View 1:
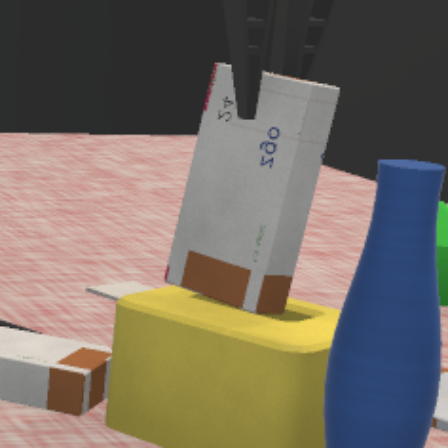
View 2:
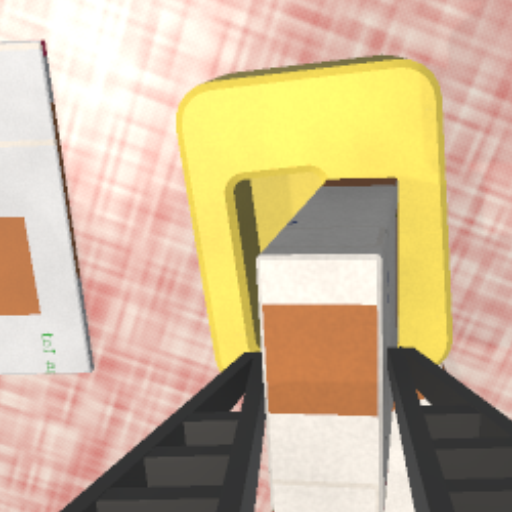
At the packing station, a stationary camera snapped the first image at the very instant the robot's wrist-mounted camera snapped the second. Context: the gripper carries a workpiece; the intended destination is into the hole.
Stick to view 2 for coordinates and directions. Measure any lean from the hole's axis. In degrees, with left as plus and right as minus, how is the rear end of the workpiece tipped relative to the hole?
+7°
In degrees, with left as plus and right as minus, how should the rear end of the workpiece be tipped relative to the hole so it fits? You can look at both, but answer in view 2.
-7°
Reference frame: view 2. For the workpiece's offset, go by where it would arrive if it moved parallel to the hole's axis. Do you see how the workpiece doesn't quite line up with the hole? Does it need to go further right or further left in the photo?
It needs to go further left.
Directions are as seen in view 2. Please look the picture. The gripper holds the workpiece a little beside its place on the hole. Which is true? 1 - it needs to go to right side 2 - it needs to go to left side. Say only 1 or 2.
2
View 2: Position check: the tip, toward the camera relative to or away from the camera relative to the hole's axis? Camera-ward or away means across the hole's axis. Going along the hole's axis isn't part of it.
toward
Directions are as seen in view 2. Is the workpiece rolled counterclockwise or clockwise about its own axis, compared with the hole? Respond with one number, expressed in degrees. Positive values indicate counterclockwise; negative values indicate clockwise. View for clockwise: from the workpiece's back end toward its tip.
-4
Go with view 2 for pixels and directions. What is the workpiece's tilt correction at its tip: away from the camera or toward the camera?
The tip needs 3° toward the camera.
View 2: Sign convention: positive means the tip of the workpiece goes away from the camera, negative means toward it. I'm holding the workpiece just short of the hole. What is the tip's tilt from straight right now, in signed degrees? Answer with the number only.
3
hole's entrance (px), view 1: [250, 302]
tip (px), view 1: [222, 297]
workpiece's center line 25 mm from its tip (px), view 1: [239, 228]
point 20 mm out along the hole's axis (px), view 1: [256, 248]
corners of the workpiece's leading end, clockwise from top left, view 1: [164, 281], [192, 282], [282, 314], [254, 313]
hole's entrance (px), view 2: [287, 268]
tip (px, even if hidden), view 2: [362, 263]
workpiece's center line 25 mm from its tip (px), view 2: [354, 291]
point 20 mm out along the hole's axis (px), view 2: [283, 294]
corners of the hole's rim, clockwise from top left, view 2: [231, 182], [320, 172], [338, 347], [256, 355]
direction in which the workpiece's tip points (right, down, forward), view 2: [0.15, -0.30, 0.94]
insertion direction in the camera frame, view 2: [0.02, -0.35, 0.94]
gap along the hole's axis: 4 mm
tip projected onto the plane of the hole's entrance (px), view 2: [361, 258]
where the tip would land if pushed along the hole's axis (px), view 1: [221, 309]
